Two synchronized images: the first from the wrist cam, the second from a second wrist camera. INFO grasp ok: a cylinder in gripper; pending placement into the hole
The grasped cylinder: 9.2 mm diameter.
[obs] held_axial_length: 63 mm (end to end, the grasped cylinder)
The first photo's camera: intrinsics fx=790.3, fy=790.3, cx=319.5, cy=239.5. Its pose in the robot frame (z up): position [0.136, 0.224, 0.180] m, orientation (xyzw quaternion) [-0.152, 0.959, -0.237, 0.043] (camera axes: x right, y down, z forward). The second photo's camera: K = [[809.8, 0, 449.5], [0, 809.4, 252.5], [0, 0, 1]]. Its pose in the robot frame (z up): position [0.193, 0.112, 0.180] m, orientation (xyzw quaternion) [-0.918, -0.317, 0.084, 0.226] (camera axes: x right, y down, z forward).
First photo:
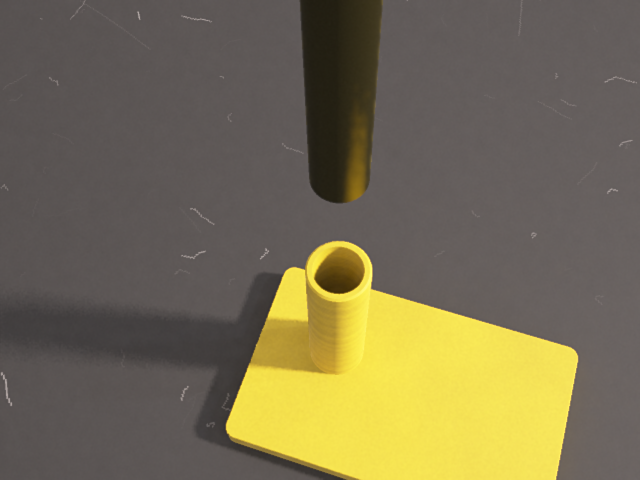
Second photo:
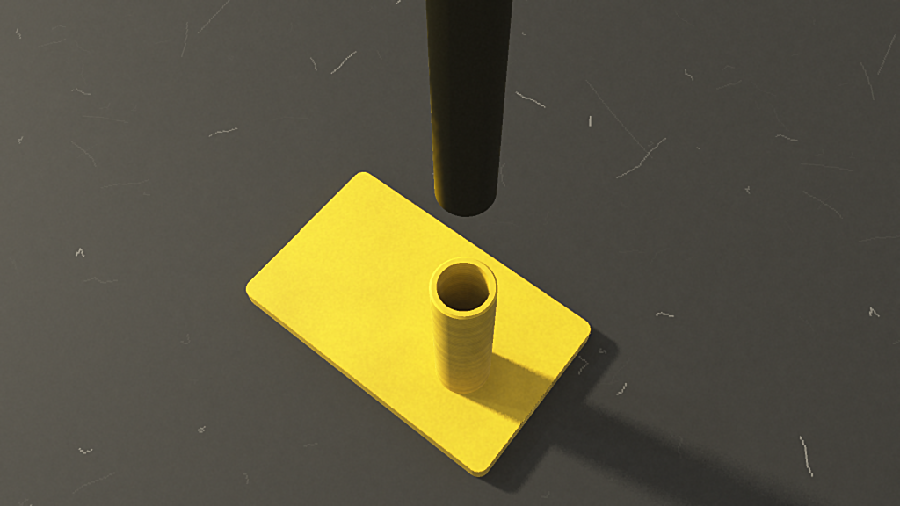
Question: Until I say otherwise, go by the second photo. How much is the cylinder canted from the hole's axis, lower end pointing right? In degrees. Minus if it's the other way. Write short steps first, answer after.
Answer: Lower end at (465, 189)
30 mm back along its center line: (468, 49)
If it were straight, that would be at (467, 48)
The difference has a component of 0.9 px right
At about 8.79 px/mm, that's 0.9 / 8.79 = 0.1 mm
Its back end leans asin(0.1 / 30) = 0° that way
Final answer: 0
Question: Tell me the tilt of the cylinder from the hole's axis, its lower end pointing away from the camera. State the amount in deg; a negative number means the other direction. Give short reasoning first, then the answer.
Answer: If it were straight, the cylinder would be seen about 32° from end-on
It's seen about 32° from end-on
Its back end leans 32 - 32 = 0°
Final answer: 0
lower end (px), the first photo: (339, 177)
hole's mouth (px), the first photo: (338, 270)
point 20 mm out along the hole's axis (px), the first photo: (339, 217)
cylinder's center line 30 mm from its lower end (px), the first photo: (340, 38)
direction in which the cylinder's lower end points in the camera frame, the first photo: [0.02, 0.47, 0.88]
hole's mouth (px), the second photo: (463, 286)
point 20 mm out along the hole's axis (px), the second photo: (463, 233)
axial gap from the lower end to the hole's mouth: 32.6 mm
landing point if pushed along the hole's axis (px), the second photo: (464, 285)
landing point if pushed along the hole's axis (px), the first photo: (337, 271)
